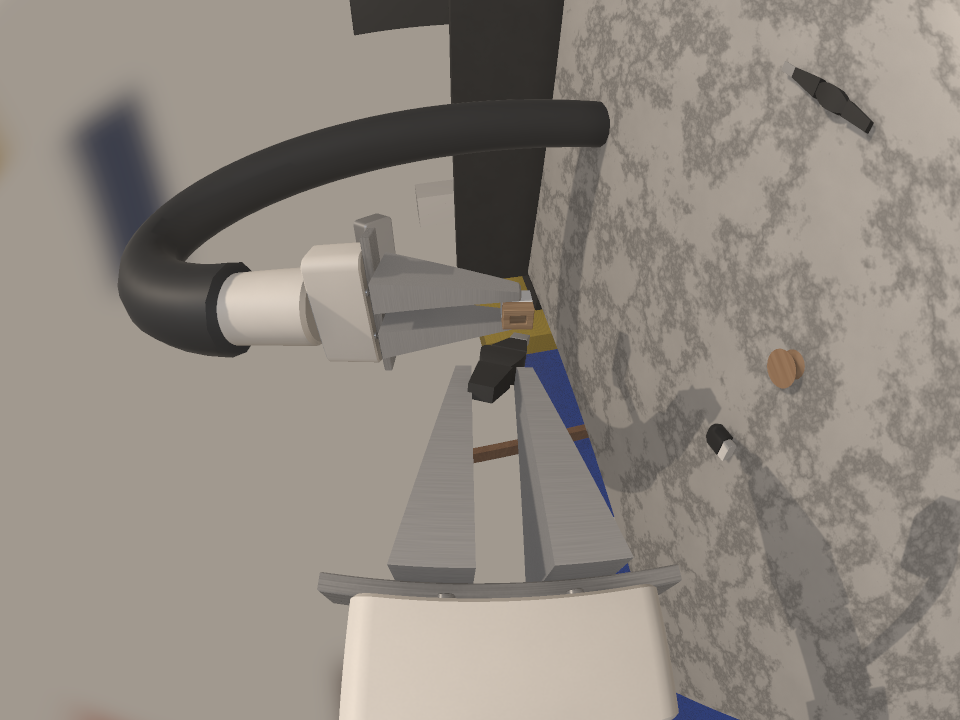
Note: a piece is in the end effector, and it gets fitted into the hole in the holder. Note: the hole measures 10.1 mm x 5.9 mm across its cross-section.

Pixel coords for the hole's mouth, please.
(518, 320)

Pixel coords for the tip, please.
(521, 337)

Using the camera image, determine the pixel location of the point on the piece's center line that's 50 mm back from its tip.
(502, 363)

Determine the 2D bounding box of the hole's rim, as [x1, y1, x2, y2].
[510, 316, 526, 324]

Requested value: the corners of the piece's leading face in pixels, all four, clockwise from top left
(514, 332), (529, 335), (528, 343), (513, 340)

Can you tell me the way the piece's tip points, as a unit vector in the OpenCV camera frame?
[0.28, -0.29, 0.92]

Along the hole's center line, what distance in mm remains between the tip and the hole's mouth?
17.7 mm

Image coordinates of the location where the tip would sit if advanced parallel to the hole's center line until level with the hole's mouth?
(518, 320)

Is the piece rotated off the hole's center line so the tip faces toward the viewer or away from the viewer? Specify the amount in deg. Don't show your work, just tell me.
away, 27°

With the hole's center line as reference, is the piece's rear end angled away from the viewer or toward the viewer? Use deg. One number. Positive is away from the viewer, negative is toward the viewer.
-27

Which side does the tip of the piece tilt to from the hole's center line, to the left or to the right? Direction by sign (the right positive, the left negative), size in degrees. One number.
12

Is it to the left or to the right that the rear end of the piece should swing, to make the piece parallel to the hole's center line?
right

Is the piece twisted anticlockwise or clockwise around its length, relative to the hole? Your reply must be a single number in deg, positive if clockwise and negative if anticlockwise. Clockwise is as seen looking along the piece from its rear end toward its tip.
3

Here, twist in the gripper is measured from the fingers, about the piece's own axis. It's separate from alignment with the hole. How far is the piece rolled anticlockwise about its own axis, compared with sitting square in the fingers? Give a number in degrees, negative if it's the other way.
-4

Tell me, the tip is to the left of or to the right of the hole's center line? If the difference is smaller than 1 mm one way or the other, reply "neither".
neither

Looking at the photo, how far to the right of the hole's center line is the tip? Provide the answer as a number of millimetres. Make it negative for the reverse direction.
0.1
